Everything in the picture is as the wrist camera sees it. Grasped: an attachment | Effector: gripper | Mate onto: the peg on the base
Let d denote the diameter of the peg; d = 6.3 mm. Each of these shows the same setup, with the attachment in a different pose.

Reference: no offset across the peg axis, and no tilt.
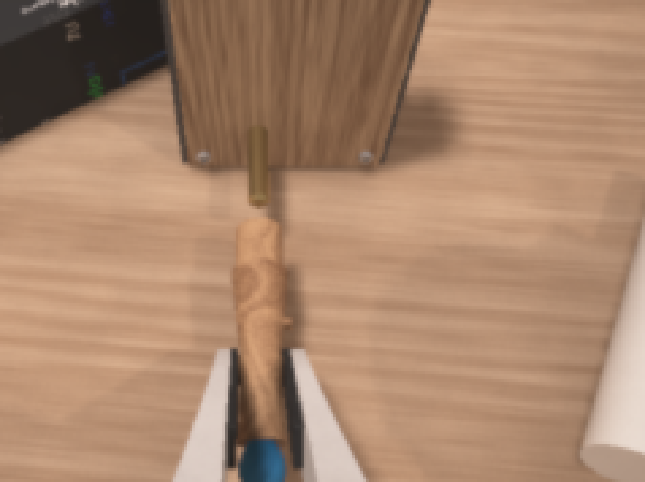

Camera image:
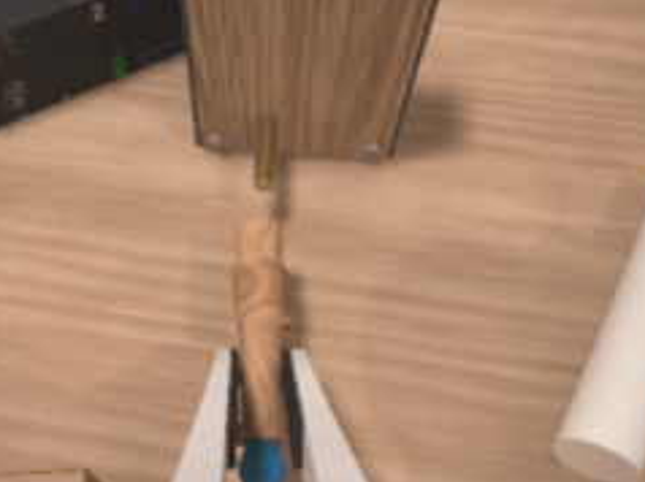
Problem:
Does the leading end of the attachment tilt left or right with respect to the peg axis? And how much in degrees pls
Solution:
left, 4°

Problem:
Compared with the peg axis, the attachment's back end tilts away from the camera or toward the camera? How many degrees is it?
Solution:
toward, 1°

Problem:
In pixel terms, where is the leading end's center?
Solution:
(259, 230)

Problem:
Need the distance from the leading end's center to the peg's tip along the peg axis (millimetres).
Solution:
18.3 mm

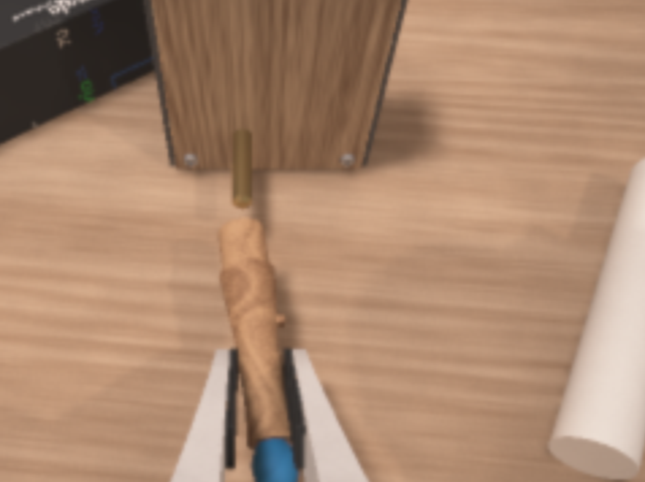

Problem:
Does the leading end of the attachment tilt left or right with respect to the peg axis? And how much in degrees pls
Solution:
left, 7°

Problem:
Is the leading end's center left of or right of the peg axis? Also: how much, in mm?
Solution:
left, 0.3 mm

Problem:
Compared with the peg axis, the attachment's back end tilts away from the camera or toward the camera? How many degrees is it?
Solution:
0°

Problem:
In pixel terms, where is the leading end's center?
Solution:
(240, 231)

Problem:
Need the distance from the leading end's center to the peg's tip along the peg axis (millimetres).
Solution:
13.2 mm

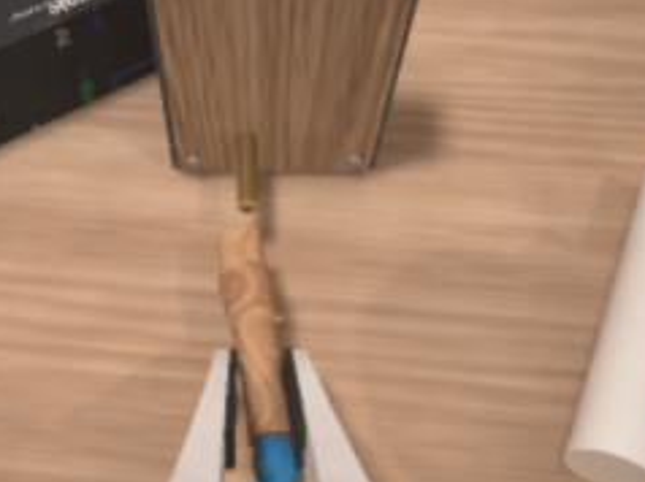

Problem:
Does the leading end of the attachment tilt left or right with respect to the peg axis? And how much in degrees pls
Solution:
left, 8°

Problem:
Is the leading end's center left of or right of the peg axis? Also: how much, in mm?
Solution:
left, 2.3 mm

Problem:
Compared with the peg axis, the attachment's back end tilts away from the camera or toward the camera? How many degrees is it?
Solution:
toward, 5°

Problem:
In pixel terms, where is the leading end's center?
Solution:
(239, 238)

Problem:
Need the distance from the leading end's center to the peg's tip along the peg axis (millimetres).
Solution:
9.1 mm

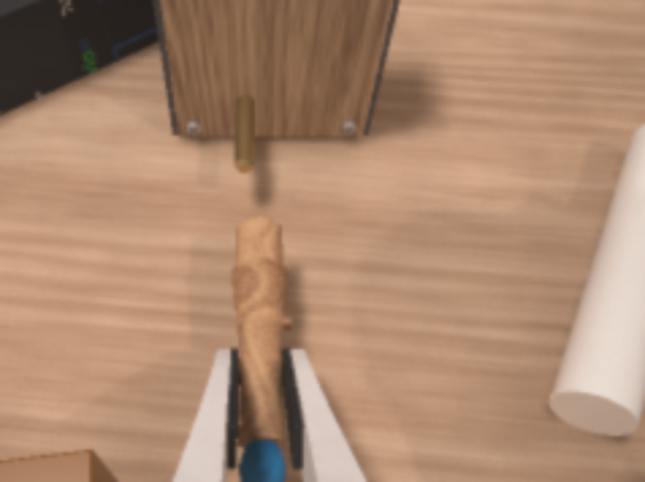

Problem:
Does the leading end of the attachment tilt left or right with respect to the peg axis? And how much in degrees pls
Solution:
0°

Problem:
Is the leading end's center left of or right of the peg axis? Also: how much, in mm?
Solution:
right, 4.0 mm

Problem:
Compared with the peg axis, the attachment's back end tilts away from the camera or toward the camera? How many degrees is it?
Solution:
0°

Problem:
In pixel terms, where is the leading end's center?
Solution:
(258, 229)

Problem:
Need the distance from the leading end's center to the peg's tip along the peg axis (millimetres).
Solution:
23.3 mm

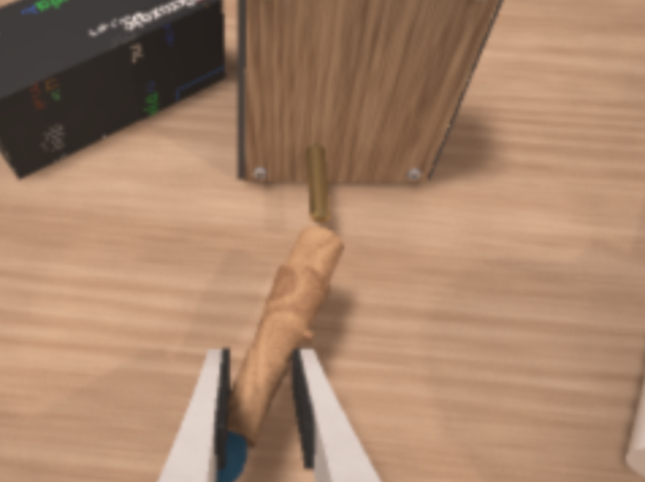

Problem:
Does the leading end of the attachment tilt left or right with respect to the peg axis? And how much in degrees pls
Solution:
right, 23°

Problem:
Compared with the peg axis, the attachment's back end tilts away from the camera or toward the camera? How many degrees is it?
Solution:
toward, 4°

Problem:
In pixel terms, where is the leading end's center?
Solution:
(321, 241)

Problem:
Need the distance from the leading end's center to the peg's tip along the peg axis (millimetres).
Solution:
14.9 mm

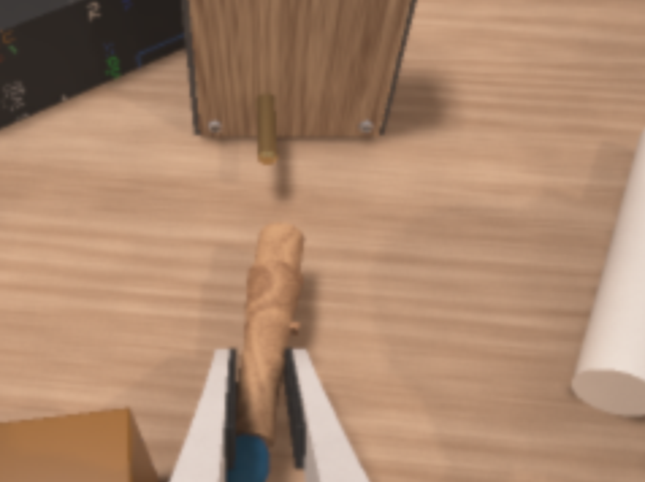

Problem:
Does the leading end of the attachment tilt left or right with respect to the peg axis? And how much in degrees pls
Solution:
right, 9°

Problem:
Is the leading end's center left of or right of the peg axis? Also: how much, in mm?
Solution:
right, 3.6 mm

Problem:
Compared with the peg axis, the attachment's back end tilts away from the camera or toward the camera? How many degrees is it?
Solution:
toward, 1°

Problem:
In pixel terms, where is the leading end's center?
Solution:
(281, 236)

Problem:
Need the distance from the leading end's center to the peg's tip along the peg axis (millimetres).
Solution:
29.7 mm

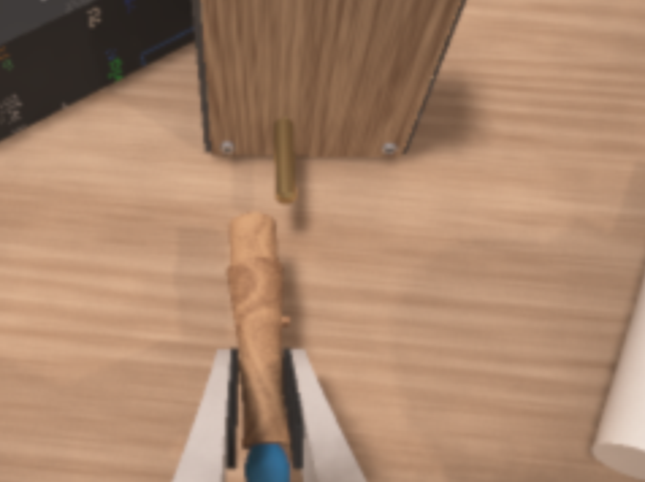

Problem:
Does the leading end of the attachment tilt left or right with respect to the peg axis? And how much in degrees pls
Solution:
left, 3°

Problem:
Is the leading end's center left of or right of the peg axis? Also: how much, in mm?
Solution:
left, 9.7 mm

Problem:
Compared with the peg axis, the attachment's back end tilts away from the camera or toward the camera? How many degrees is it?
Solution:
0°

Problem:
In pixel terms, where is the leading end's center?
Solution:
(252, 224)

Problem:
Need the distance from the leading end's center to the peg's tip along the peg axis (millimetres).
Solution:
11.0 mm
